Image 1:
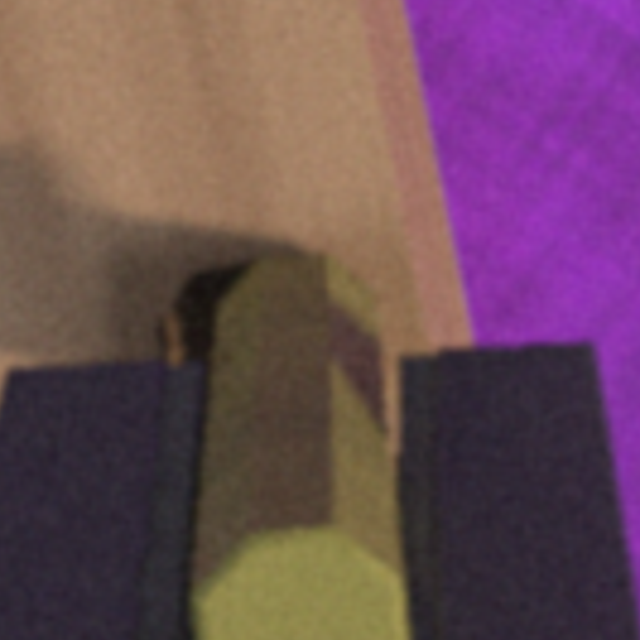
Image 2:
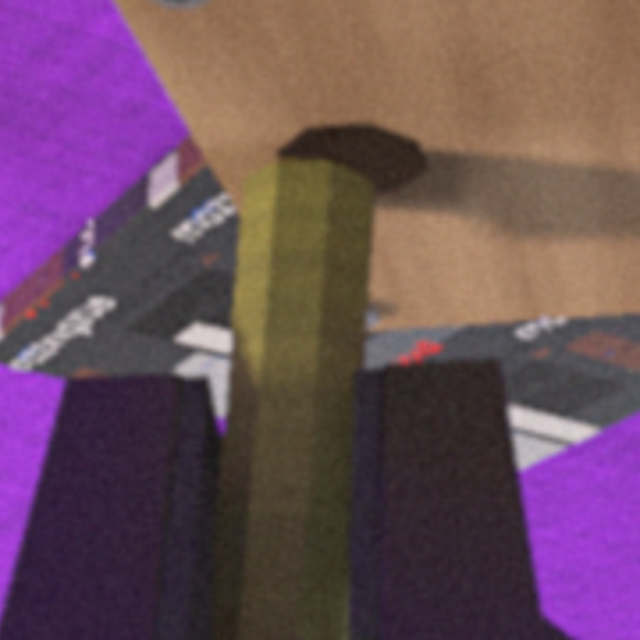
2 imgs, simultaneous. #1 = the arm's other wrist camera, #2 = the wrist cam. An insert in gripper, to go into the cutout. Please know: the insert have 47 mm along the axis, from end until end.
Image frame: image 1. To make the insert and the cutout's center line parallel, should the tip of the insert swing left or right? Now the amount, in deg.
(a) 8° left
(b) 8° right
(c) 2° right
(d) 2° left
c
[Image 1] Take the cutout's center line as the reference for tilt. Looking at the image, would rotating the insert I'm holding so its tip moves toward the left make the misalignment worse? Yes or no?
Yes
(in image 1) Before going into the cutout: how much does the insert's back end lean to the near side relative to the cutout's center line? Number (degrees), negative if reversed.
2
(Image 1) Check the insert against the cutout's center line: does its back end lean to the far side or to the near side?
Near side
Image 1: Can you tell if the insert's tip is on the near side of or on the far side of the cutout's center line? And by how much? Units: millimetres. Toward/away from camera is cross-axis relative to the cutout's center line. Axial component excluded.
Near side, 2.5 mm
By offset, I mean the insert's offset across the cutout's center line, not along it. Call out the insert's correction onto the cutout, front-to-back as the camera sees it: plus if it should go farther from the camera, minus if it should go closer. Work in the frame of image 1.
+2.5 mm
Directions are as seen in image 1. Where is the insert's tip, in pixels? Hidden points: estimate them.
[301, 327]
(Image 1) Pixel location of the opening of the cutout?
[250, 348]
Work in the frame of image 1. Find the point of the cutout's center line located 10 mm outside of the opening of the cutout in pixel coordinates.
[239, 403]
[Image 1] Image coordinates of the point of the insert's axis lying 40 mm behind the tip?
[301, 570]
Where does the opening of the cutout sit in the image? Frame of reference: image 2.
[353, 160]
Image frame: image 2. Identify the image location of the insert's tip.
[311, 186]
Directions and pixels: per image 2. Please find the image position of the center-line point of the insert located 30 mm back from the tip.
[285, 538]
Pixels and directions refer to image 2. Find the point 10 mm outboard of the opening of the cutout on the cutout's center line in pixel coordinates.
[351, 273]
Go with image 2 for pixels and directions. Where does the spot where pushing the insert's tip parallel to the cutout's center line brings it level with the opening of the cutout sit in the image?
[311, 171]
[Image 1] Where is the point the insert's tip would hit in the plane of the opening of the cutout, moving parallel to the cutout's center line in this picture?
[302, 321]
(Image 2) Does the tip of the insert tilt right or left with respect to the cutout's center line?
Right
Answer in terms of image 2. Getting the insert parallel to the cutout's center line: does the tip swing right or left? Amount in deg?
Left, 3°
